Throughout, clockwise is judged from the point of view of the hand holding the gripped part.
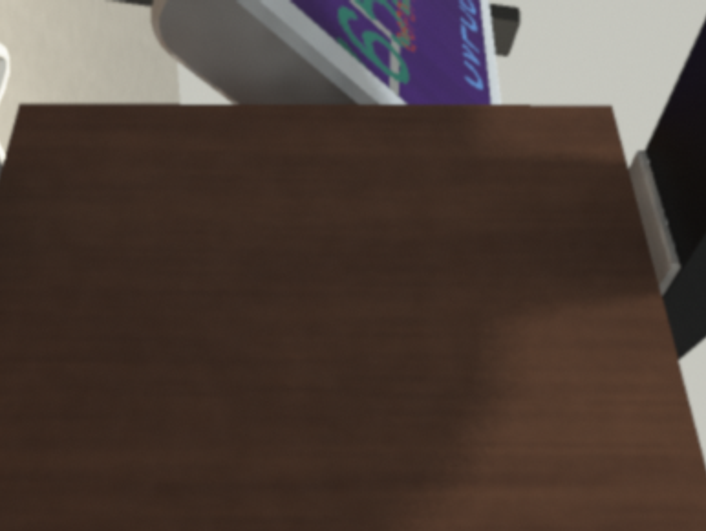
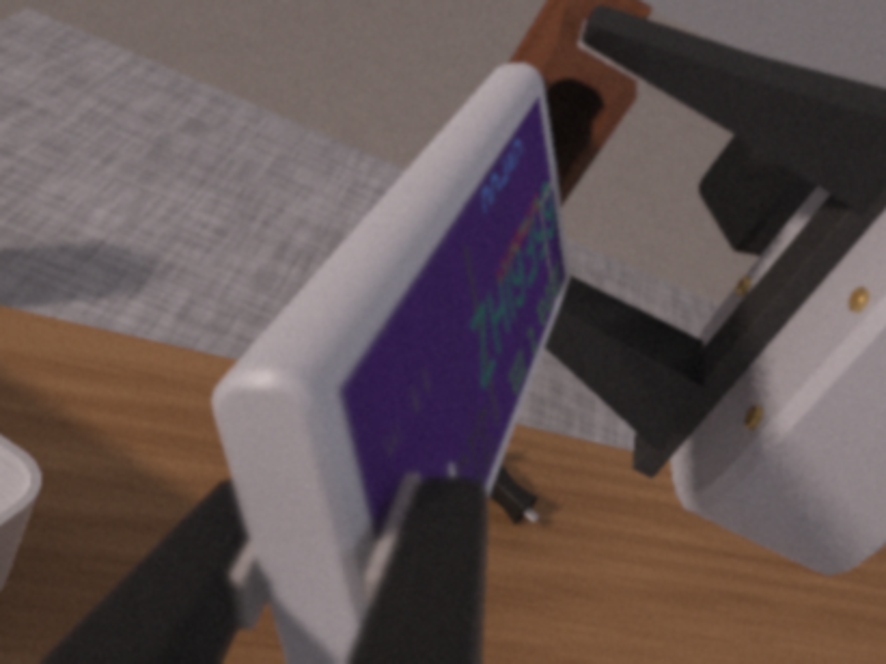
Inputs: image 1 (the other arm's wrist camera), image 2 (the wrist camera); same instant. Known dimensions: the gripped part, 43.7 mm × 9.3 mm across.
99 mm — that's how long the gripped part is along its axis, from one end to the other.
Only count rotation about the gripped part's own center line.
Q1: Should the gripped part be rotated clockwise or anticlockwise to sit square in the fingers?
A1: clockwise
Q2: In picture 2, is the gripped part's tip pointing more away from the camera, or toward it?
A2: away
